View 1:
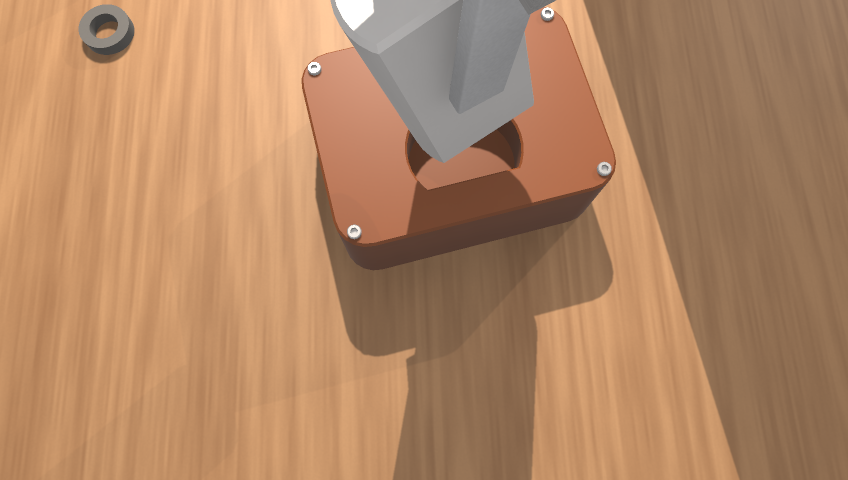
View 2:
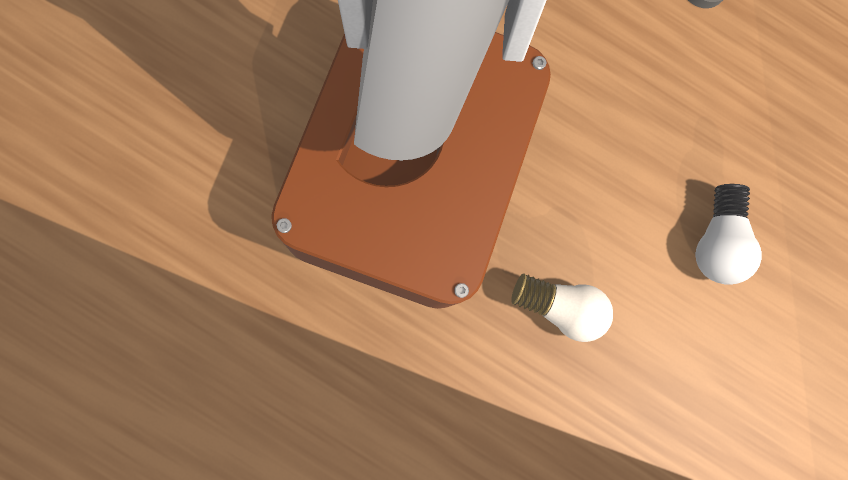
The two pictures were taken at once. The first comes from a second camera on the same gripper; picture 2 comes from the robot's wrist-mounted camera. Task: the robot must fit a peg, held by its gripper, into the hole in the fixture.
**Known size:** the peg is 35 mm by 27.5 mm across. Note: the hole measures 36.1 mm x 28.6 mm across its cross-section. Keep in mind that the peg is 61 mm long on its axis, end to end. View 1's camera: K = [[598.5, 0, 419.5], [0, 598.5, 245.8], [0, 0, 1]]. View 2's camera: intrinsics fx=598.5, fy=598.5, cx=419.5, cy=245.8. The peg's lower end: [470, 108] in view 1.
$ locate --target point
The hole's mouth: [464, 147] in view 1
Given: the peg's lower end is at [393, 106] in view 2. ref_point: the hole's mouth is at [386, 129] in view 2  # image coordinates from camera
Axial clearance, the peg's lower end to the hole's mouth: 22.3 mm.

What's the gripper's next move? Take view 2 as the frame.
Tilt the peg's top 4 deg to the left and 13 deg nearer to the camera, pivoting on its tip. Roll it 15 deg clockwise, as seen from its top. Move the peg 1 mm to the left and 1 mm further from the camera. Then slide it straight in.
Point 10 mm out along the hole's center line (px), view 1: [466, 133]
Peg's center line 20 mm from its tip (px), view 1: [457, 74]
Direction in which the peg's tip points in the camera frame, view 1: [0.24, 0.20, 0.95]
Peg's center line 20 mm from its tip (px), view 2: [405, 60]
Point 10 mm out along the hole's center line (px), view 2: [387, 118]
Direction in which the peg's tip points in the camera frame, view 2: [-0.19, 0.36, 0.92]
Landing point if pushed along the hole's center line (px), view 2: [390, 133]
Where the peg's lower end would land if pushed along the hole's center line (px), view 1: [465, 142]
